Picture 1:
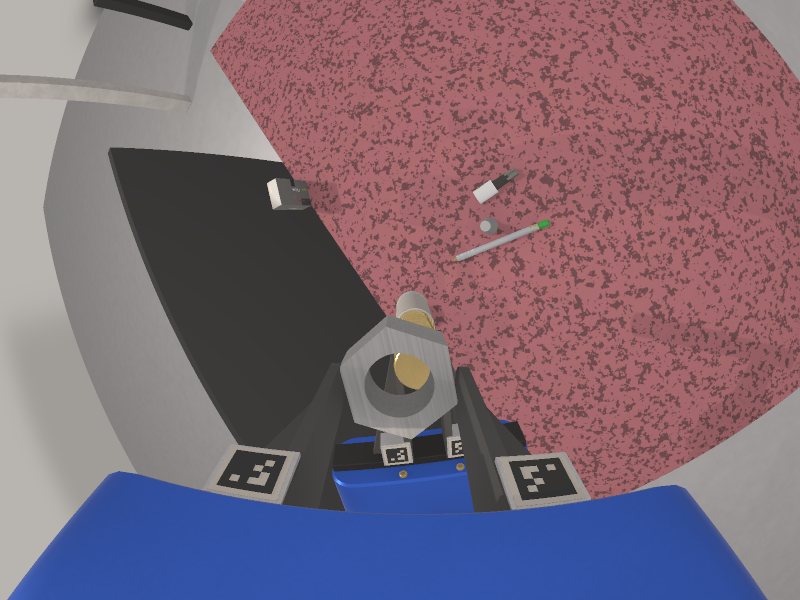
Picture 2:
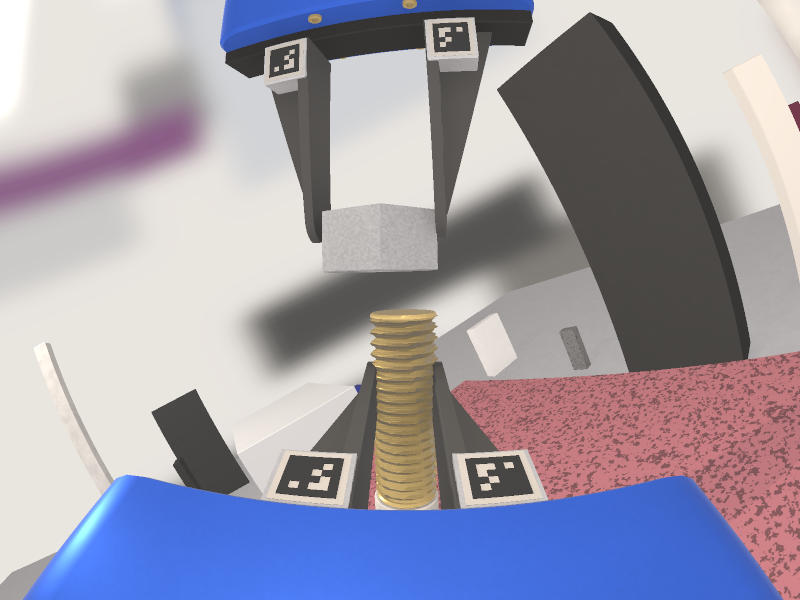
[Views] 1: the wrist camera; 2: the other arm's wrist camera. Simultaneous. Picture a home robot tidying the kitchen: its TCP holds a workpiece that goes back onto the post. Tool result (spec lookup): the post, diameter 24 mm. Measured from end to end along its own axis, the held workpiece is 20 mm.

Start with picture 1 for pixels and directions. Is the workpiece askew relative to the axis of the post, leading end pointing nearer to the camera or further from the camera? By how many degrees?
0 deg
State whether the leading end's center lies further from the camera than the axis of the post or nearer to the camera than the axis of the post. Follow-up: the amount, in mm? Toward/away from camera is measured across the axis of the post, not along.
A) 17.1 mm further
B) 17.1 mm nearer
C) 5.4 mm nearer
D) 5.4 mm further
C
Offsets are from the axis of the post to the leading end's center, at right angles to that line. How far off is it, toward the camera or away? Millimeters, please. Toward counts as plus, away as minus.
+5.4 mm
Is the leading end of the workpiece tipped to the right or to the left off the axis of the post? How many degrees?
0 deg
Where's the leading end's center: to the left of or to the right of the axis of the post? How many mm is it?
8.5 mm left
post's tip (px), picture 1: (420, 366)
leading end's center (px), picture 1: (399, 367)
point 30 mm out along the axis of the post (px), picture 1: (423, 393)
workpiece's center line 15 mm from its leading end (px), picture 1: (399, 380)
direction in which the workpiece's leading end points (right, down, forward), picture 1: [0.01, -0.16, 0.99]
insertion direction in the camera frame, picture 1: [0.01, -0.17, 0.99]
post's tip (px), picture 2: (403, 312)
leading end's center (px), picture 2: (379, 271)
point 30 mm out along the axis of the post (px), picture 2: (401, 225)
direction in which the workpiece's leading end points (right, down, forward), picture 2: [0.02, 1.00, 0.06]
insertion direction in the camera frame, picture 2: [0.02, 1.00, 0.07]
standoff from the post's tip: 14.3 mm
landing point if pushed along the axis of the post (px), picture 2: (380, 310)
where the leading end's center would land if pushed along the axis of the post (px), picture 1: (400, 356)
